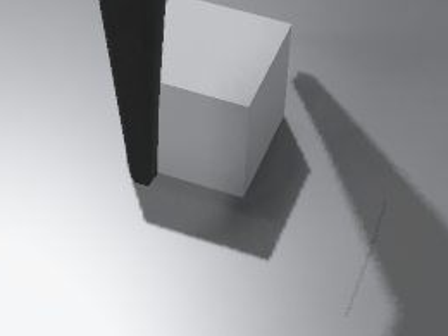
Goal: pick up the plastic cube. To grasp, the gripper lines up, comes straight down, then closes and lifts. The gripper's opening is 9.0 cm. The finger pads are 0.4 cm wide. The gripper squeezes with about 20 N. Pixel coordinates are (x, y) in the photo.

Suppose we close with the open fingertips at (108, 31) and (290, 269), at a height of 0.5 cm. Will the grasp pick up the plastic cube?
No.
